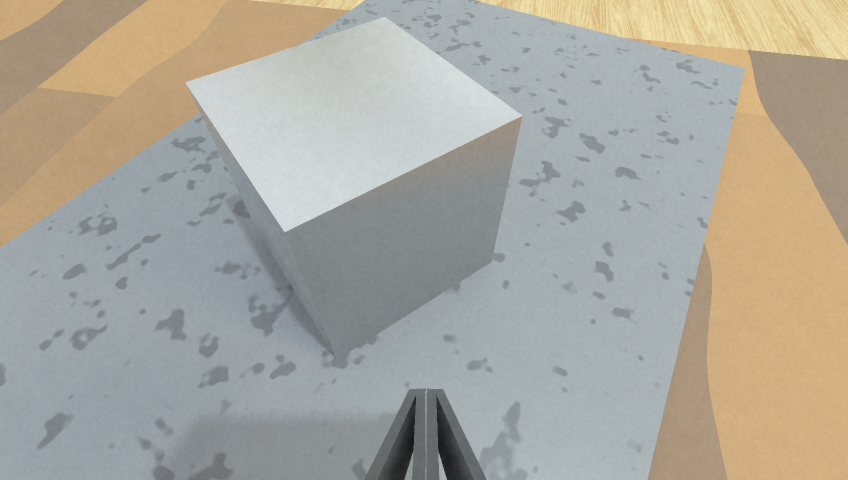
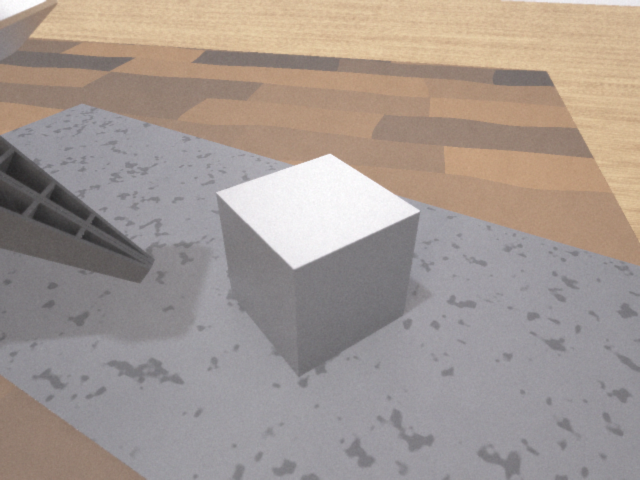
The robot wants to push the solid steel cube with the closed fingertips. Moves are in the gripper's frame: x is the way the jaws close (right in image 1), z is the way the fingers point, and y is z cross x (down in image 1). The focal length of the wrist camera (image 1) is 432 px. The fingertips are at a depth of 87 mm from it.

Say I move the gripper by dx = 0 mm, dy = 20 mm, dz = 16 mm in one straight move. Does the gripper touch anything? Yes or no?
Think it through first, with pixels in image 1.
Path of the gripper's tip: (426, 411) to (425, 442)
Height above the table: 42 mm to 16 mm
Nothing is in the way.
Answer: No

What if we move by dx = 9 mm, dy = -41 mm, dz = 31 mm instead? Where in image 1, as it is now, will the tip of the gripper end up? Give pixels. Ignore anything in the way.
(464, 187)

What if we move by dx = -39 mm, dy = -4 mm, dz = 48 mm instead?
(300, 299)

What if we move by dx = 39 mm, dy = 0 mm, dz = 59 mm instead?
(542, 300)

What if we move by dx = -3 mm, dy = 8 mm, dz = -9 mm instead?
(412, 477)

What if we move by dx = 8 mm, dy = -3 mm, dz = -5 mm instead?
(470, 414)
